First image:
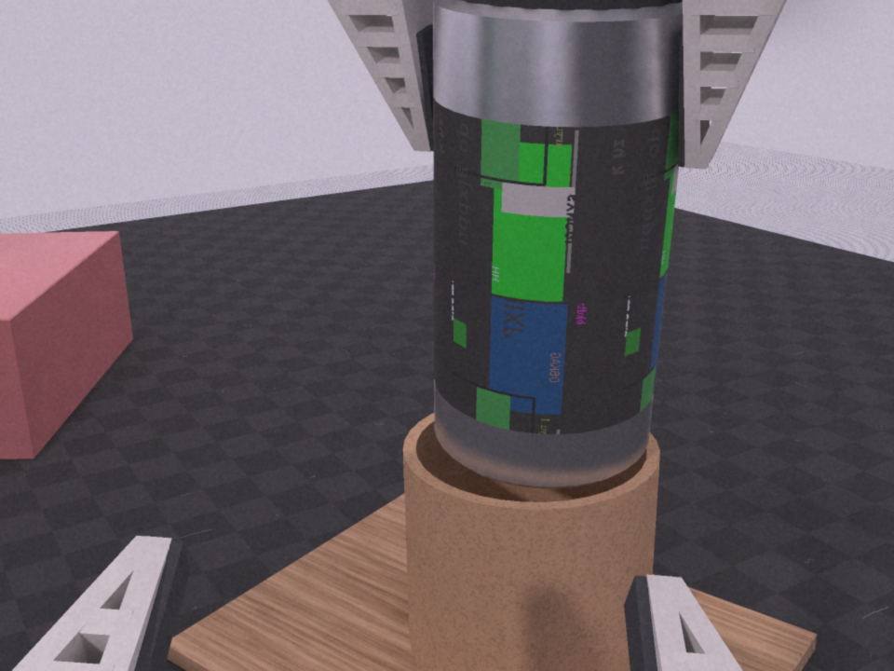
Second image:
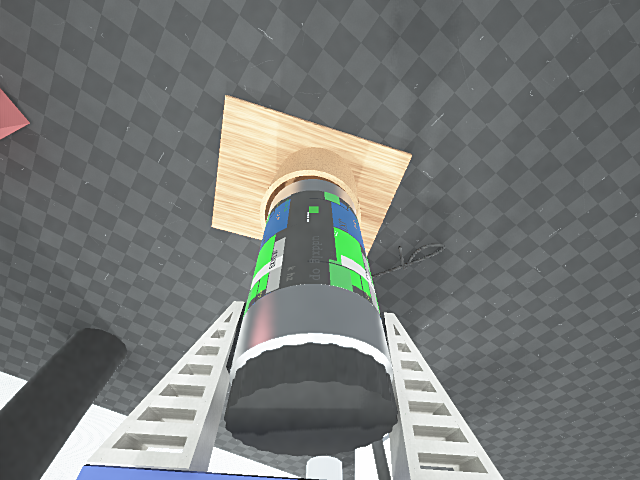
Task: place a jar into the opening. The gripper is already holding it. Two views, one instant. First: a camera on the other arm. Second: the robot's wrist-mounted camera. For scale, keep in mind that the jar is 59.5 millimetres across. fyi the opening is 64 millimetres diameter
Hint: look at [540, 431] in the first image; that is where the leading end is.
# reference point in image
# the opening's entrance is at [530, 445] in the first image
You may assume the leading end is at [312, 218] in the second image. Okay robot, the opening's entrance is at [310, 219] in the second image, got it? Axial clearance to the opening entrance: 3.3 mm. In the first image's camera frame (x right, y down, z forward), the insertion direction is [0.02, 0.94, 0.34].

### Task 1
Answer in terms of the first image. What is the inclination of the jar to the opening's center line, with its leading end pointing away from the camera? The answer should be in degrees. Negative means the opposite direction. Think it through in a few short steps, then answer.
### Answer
Leading end at [540, 431]
50 mm back along its center line: [549, 265]
If it were straight, that would be at [543, 258]
The difference has a component of 5.7 px nearer to the camera
At about 1.04 px/mm, that's 5.7 / 1.04 = 5.5 mm
Its rear end leans asin(5.5 / 50) = 6° that way, so its leading end points further from the camera
=> 6
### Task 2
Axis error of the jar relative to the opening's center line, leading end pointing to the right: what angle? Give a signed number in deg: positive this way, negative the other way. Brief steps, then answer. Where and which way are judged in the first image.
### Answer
Leading end at [540, 431]
50 mm back along its center line: [549, 265]
If it were straight, that would be at [543, 258]
The difference has a component of 5.7 px to the right
At about 3.87 px/mm, that's 5.7 / 3.87 = 1.5 mm
Its rear end leans asin(1.5 / 50) = 2° that way, so its leading end points to the left
=> -2
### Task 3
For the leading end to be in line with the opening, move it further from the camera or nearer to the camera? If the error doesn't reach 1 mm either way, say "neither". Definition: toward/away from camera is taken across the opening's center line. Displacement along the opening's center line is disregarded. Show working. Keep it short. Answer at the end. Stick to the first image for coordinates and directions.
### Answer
The first image: leading end at [540, 431], opening at [530, 445]
The second image: leading end at [312, 218], opening at [310, 219]
Let g be the gap along the axis, d the offset away from the first image's camera, and s the offset to the right in the first image
s ≈ 2.8 mm
In the first image it looks 3.9 mm out along the axis: 0.9 g + 0.44 d = 3.9
In the second image it looks -1.3 mm out along the axis: 0.45 g - 0.81 d - 0.38 s = -1.3
Solving: g = 3.3 mm, d = 2.1 mm
=> Nearer
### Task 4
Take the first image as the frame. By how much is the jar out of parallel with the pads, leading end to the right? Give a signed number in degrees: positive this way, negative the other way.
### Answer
-4
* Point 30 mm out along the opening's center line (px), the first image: [531, 344]
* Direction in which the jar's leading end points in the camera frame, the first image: [0.00, 0.90, 0.44]
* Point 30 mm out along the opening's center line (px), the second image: [306, 241]
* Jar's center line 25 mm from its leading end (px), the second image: [312, 239]
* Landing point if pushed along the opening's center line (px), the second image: [313, 216]
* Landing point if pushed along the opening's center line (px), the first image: [540, 441]
